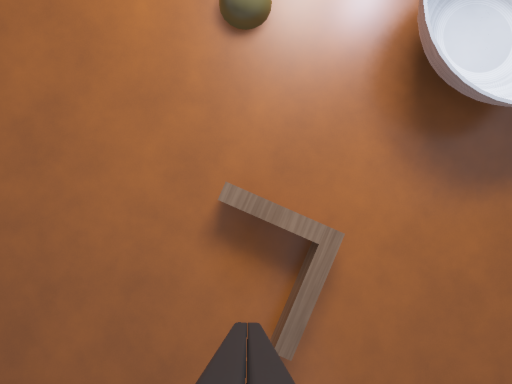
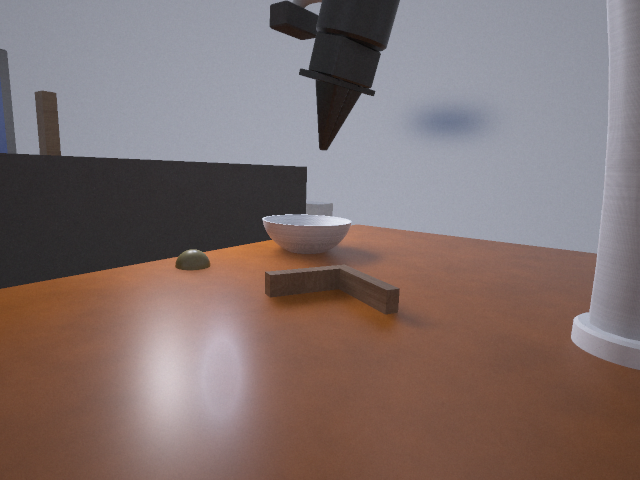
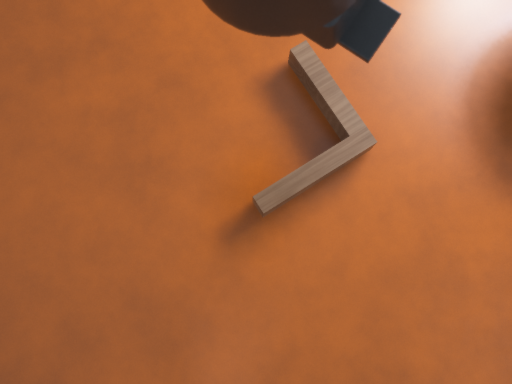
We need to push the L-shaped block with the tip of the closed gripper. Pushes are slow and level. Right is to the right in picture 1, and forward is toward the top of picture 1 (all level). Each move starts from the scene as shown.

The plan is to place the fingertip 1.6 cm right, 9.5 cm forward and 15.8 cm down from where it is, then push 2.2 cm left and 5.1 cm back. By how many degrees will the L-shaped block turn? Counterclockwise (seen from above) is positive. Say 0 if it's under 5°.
16

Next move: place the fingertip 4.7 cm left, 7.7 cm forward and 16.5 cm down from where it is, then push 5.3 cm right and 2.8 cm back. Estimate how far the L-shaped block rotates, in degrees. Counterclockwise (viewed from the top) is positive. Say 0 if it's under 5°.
-8

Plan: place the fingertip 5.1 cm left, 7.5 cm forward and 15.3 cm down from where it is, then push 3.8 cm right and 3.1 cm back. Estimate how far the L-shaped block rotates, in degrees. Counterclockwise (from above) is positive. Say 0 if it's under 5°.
0
